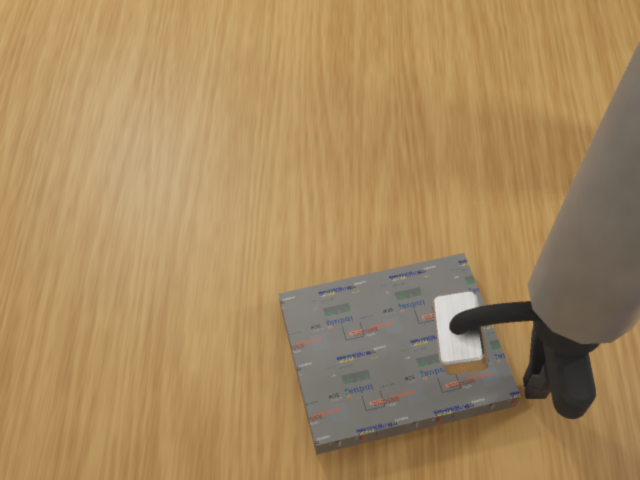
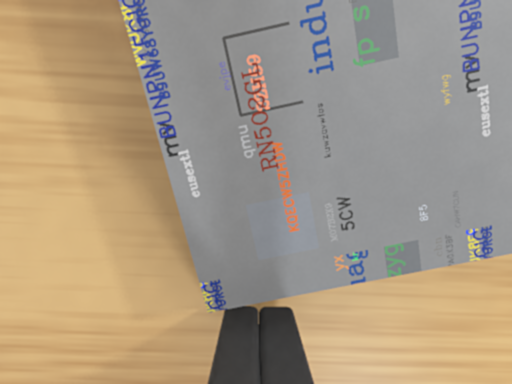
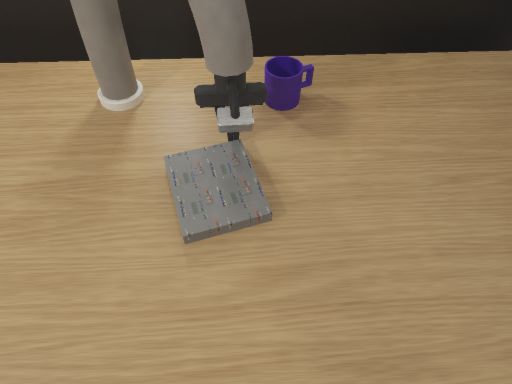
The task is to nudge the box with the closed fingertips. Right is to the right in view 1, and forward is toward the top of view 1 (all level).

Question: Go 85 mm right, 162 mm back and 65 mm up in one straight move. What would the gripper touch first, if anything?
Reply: Nothing
